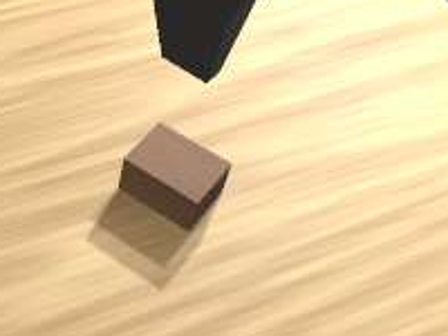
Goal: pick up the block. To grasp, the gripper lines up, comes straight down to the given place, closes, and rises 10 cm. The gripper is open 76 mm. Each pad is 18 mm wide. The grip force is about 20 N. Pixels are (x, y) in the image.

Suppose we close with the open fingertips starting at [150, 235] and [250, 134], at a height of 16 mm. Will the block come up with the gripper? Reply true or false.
true
